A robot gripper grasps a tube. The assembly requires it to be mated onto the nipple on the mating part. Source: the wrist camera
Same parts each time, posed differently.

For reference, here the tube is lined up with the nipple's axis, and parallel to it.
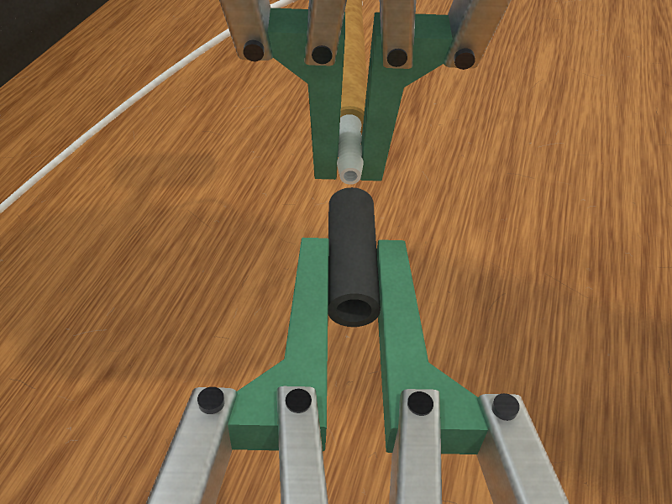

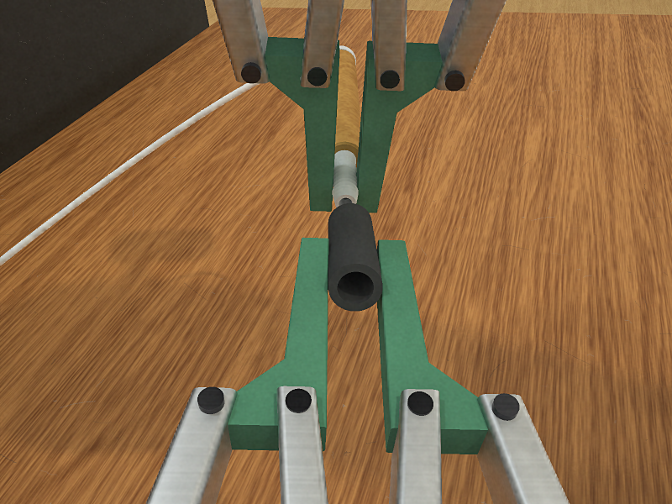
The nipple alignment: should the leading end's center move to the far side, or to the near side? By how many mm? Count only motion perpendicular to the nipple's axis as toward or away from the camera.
1.2 mm to the near side

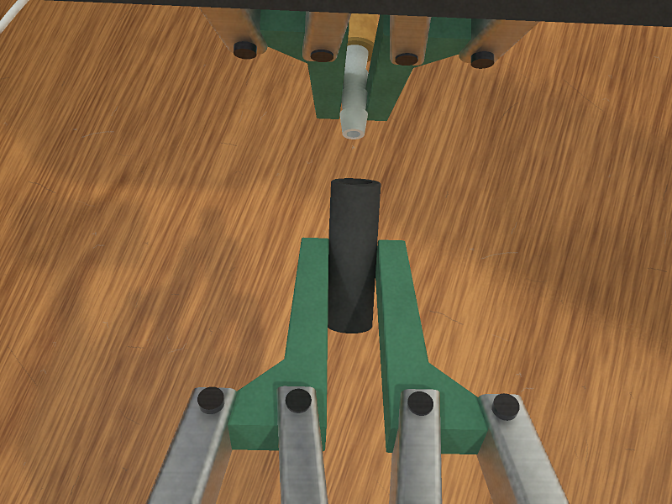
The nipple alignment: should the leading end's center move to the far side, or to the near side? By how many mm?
11.7 mm to the far side

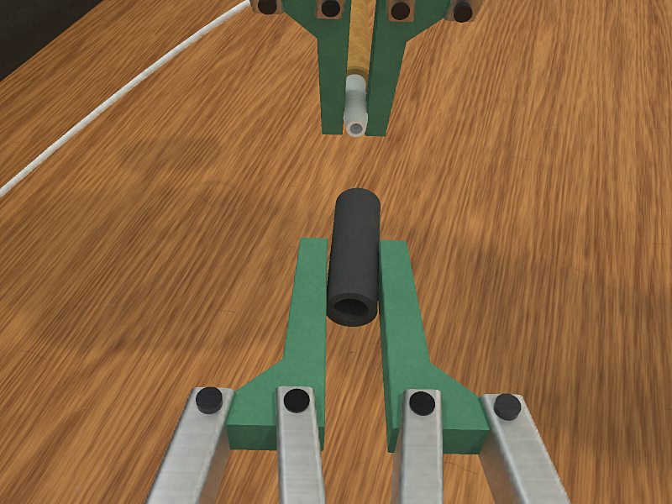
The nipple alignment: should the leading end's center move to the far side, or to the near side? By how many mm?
2.5 mm to the near side

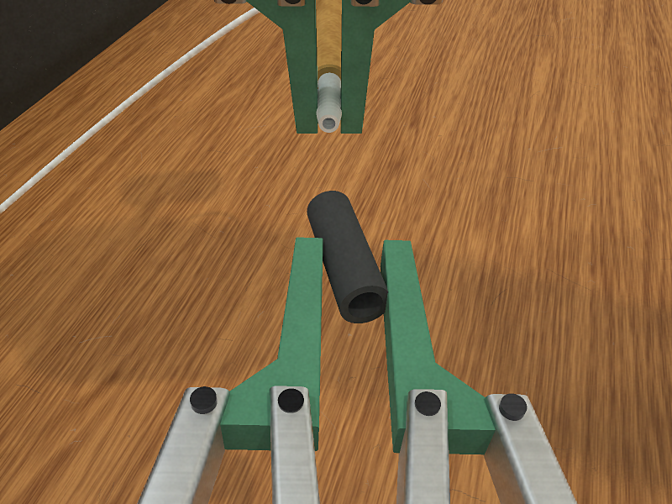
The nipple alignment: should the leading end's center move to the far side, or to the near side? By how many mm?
9.1 mm to the near side

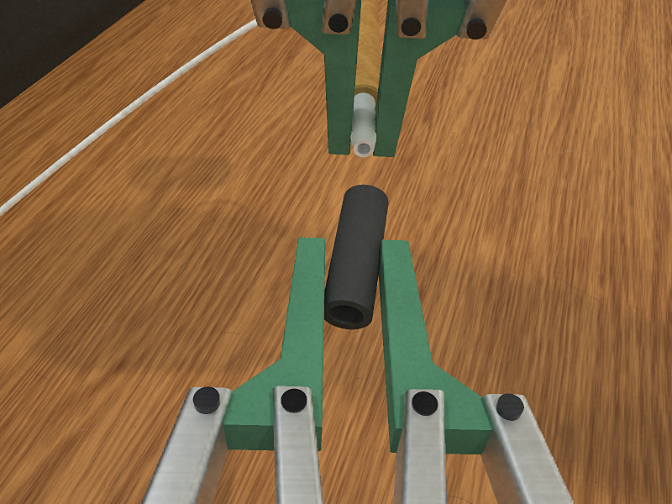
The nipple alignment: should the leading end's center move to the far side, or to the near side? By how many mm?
1.7 mm to the near side

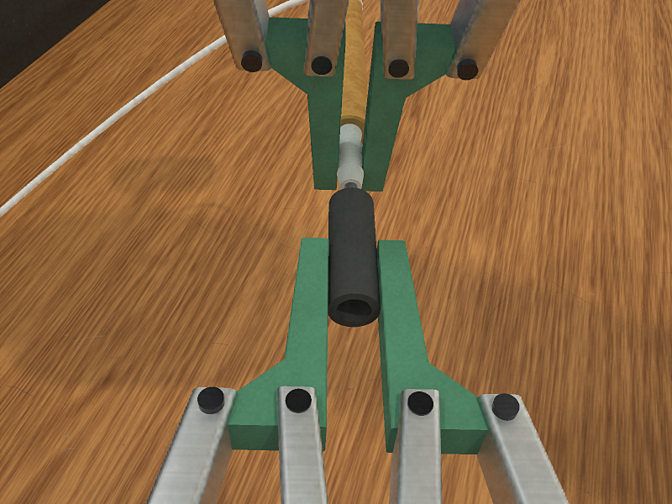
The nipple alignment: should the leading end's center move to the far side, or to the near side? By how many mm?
0.1 mm to the far side

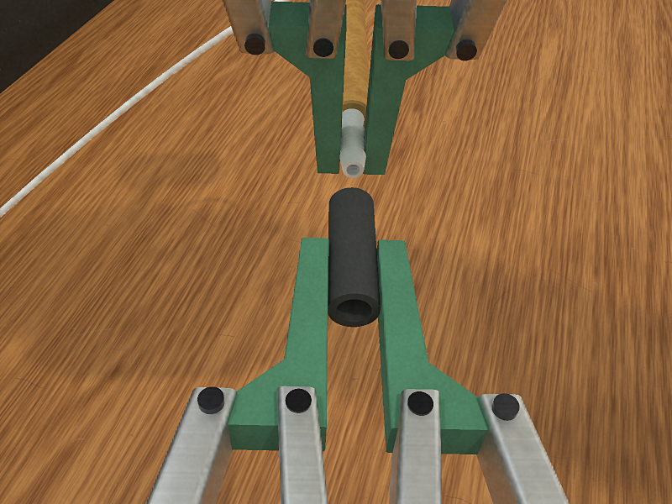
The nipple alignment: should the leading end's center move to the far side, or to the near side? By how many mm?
1.2 mm to the near side
